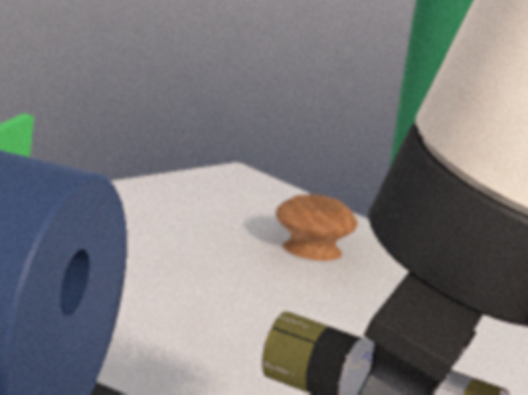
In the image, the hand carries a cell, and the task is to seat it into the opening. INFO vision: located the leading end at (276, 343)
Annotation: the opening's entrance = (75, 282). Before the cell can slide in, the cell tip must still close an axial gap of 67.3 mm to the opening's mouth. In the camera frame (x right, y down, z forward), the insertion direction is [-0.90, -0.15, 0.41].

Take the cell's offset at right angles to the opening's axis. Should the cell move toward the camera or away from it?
toward
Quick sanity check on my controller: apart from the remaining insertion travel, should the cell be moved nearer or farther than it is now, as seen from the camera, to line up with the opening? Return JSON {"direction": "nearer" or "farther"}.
{"direction": "nearer"}
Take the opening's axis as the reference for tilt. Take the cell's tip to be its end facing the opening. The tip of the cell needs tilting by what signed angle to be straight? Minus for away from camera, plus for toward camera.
+7°
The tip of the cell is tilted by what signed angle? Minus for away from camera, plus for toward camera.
-7°
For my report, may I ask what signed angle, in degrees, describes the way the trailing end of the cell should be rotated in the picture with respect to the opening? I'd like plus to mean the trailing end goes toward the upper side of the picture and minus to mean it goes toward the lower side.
+4°
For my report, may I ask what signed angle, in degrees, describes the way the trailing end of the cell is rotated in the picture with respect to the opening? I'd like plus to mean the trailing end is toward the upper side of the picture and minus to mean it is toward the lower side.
-4°
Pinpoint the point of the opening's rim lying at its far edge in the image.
(86, 285)
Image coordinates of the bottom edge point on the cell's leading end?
(266, 377)
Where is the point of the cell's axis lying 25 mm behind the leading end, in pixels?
(351, 371)
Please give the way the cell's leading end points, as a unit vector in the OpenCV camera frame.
[-0.83, -0.19, 0.53]
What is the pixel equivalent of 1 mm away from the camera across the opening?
1.1
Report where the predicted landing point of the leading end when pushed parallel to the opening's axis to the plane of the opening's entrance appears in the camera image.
(79, 288)
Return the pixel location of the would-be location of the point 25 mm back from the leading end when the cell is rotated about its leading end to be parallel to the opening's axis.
(355, 365)
